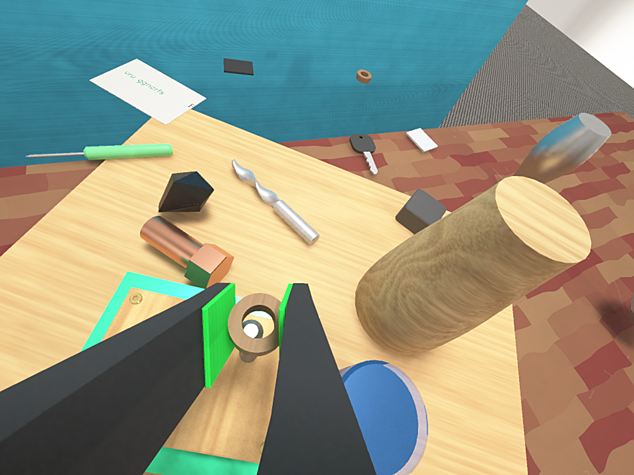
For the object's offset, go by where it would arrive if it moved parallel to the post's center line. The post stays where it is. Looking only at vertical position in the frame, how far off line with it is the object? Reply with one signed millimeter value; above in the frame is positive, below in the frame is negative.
+1.4 mm
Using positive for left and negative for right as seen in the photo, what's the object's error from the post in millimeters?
-2.3 mm
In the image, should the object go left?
Yes
